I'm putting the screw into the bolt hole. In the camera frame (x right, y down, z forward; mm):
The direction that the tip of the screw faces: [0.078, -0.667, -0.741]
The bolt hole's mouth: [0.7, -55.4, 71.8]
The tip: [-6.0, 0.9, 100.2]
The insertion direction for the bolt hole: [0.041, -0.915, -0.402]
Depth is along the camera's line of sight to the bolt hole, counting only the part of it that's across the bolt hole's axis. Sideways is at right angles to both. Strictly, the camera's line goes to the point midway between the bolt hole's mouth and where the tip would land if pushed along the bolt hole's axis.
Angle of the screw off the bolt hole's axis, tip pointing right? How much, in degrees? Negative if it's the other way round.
1.7
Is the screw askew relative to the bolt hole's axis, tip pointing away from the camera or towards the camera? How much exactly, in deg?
24.3 degrees towards
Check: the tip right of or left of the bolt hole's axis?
Left
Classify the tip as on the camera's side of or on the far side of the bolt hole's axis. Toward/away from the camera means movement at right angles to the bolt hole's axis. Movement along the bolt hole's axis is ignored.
Far side
